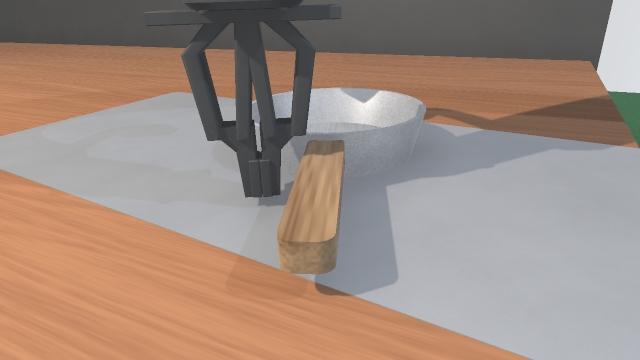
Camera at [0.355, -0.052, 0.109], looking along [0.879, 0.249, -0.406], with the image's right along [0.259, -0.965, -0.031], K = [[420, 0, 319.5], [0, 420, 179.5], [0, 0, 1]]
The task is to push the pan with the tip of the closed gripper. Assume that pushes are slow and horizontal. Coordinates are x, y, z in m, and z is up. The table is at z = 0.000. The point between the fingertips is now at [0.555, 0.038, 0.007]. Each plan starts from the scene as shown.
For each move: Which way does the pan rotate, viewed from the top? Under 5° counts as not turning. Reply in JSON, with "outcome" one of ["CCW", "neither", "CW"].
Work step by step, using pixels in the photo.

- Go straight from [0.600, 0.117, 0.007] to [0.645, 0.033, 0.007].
Center of mass: [332, 138]
Path: [184, 154] to [314, 141]
Looking along the push, its line passes 0.009 m left of the center of mass.
Pushing on the left turns it clockwise.
Answer: {"outcome": "CW"}

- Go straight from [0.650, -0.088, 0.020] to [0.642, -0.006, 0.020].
Center of mass: [332, 138]
Path: [487, 131] to [366, 128]
Looking along the push, its line passes 0.003 m left of the center of mass.
That leaves almost no lever to turn it.
Answer: {"outcome": "neither"}

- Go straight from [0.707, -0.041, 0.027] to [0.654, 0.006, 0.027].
Center of mass: [332, 138]
Path: [421, 99] to [352, 114]
Looking along the push, its line passes 0.002 m left of the center of mass.
That leaves almost no lever to turn it.
Answer: {"outcome": "neither"}
